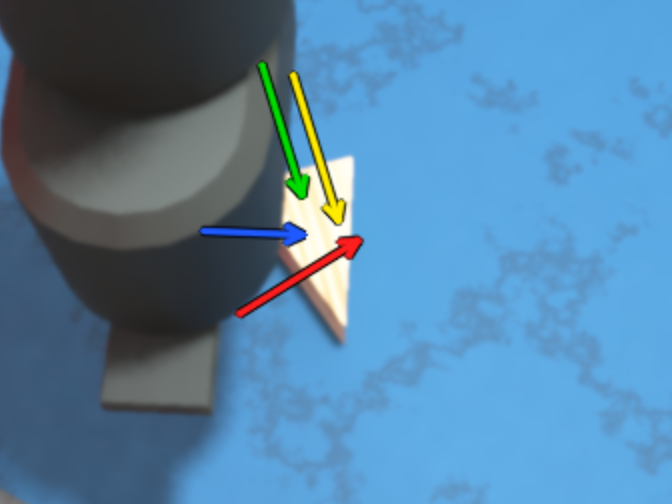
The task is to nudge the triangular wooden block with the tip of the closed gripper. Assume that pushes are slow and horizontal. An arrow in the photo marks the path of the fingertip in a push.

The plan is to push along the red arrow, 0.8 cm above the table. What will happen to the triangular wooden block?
It slides, and turns counterclockwise by about 55° (seen from above).

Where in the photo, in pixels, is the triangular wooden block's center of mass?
(313, 232)

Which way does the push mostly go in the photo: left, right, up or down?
right

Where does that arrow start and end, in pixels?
From (239, 313) to (358, 240)
